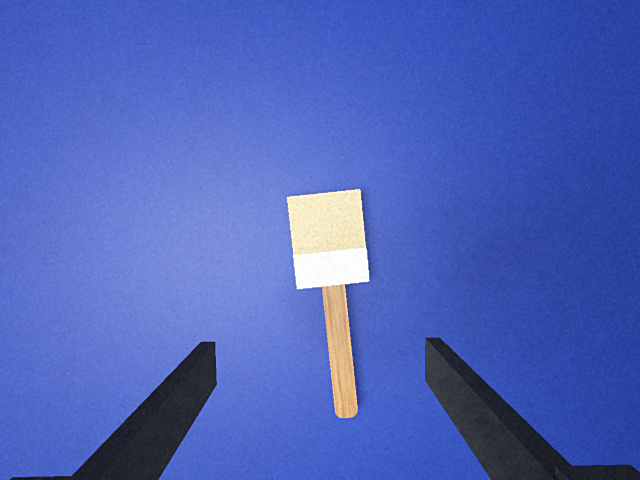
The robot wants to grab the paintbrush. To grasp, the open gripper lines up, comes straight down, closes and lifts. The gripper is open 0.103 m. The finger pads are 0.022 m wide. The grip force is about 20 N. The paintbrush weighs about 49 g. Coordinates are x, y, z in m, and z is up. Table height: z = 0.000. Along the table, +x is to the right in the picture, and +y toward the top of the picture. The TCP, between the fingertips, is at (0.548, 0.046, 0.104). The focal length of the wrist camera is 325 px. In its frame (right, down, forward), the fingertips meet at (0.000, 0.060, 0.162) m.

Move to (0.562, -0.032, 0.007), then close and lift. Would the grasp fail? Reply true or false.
false

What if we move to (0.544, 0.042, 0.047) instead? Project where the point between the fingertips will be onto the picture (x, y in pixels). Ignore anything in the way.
(314, 330)

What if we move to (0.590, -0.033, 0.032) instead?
(377, 422)

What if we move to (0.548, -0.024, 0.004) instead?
(319, 391)
